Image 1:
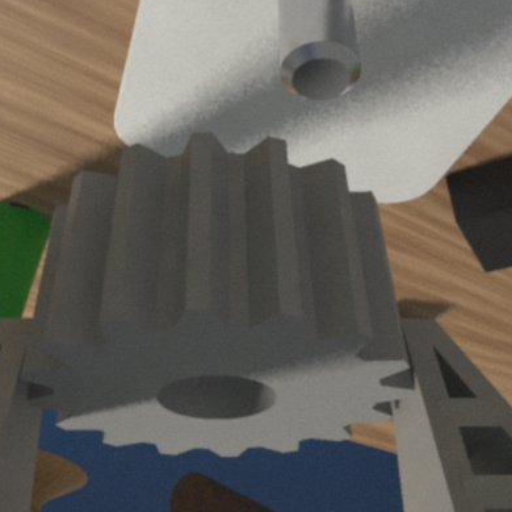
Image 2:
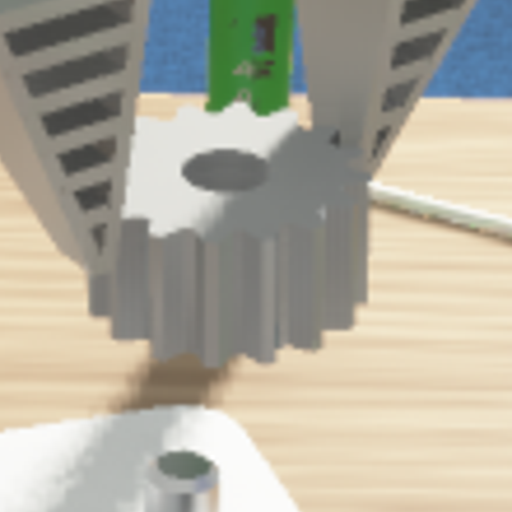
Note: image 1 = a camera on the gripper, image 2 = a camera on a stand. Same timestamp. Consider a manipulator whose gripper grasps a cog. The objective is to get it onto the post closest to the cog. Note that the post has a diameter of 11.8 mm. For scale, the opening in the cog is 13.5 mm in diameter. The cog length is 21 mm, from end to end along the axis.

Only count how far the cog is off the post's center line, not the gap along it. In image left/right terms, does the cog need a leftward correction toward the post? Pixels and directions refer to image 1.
No
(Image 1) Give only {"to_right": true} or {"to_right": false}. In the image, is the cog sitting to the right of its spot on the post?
{"to_right": false}
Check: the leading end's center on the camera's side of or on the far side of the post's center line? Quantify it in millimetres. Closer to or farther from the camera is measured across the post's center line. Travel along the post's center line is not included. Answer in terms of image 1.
Far side, 9.0 mm
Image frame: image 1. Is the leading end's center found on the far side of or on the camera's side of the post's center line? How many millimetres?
Far side, 9.0 mm
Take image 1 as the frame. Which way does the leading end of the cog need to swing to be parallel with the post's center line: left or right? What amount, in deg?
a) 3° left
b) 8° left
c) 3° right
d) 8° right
c
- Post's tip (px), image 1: (320, 79)
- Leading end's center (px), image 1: (217, 238)
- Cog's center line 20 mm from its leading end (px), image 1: (217, 391)
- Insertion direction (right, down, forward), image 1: [0.05, -0.73, 0.68]
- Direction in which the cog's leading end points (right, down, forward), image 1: [0.00, -0.73, 0.68]
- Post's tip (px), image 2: (184, 464)
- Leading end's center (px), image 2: (226, 293)
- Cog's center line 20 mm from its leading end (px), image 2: (226, 175)
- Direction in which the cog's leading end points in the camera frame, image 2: [0.00, 0.76, 0.65]
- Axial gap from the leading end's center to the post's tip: 20.8 mm
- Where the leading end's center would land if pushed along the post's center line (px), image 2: (221, 411)
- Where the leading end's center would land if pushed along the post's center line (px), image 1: (223, 122)
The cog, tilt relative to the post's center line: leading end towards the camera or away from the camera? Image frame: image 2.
Away
